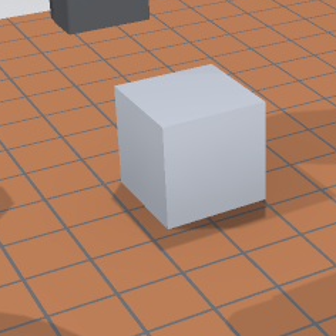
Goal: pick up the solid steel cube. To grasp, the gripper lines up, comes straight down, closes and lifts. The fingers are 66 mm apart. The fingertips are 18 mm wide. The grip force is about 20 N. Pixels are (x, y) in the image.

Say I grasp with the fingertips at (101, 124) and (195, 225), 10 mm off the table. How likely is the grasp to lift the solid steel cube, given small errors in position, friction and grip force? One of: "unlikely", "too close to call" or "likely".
likely
